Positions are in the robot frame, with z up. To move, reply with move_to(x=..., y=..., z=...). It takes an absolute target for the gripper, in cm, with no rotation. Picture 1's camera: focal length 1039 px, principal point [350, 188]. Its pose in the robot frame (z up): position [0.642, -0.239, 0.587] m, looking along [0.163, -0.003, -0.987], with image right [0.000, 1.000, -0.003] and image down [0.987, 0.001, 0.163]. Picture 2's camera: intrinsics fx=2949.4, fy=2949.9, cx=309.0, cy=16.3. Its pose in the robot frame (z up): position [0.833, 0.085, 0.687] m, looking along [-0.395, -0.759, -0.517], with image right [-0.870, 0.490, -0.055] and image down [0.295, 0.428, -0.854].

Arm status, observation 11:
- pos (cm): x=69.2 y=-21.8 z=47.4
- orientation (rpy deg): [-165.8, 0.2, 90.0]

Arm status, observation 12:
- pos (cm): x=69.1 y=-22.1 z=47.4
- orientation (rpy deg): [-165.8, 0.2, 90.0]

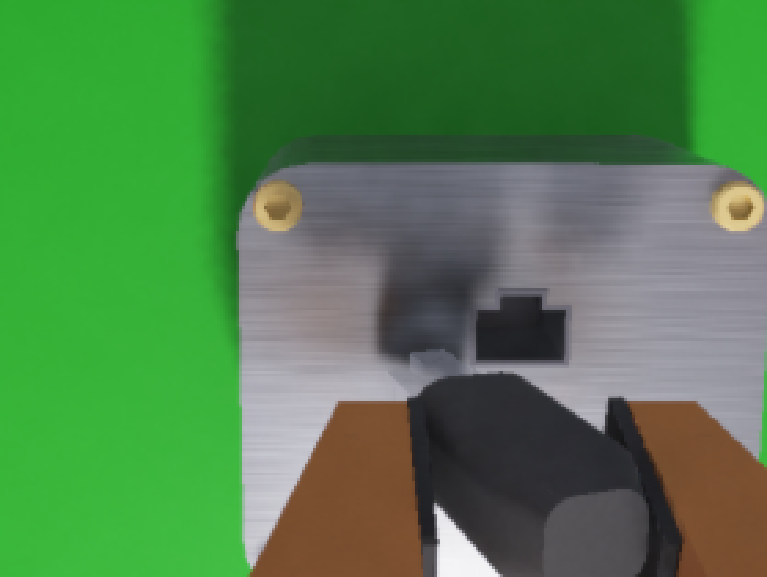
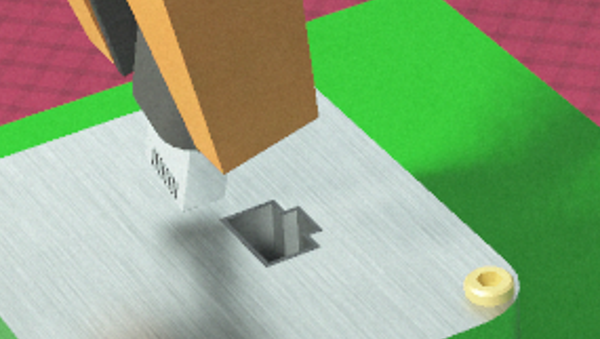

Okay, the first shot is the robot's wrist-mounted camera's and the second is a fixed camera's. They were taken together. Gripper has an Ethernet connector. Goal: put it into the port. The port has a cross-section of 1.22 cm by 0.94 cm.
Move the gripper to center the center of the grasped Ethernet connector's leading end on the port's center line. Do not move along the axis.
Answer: move_to(x=68.5, y=-20.8, z=47.4)
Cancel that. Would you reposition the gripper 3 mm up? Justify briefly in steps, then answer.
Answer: Now at x=69.1 y=-22.1 z=47.4
Move by x=0.0 y=0.0 z=0.3
x: 69.1 + 0.0 = 69.1
y: -22.1 + 0.0 = -22.1
z: 47.4 + 0.3 = 47.7
So: move_to(x=69.1, y=-22.1, z=47.7)
